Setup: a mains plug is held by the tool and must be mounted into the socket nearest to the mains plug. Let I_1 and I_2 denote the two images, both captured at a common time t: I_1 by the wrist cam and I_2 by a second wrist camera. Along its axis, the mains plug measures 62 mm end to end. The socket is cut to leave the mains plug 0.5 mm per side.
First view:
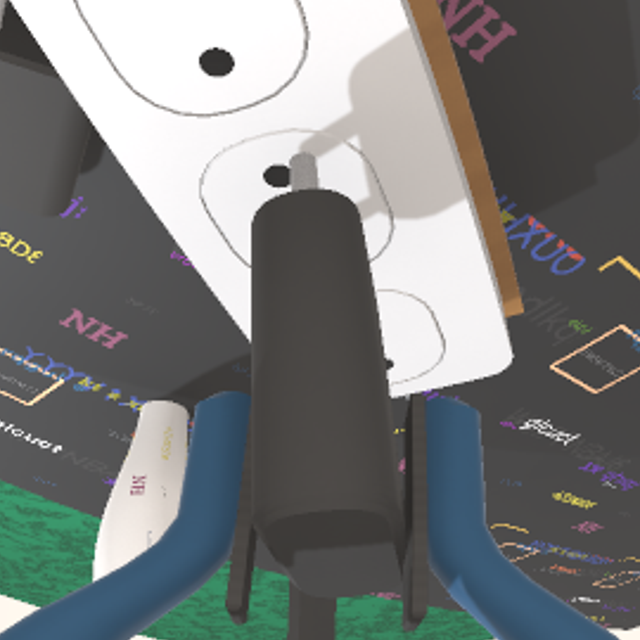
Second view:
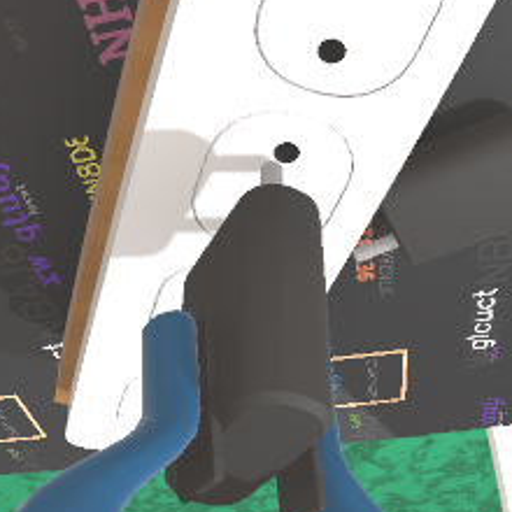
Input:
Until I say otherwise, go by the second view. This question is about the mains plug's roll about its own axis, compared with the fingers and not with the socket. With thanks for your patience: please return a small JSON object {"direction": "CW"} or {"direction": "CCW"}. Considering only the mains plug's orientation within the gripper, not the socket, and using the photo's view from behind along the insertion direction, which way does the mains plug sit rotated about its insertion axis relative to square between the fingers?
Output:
{"direction": "CCW"}
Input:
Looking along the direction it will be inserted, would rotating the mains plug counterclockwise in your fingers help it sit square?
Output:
No
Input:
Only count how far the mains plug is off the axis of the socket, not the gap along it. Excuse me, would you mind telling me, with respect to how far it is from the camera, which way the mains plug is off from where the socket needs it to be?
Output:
Too far from the camera
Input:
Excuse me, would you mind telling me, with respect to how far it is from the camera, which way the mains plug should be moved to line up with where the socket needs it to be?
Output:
Nearer the camera
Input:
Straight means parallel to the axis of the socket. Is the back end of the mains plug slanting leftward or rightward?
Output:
It slants leftward.
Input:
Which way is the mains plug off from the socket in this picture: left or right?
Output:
left
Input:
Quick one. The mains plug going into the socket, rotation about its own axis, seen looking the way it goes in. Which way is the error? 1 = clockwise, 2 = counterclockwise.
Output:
1
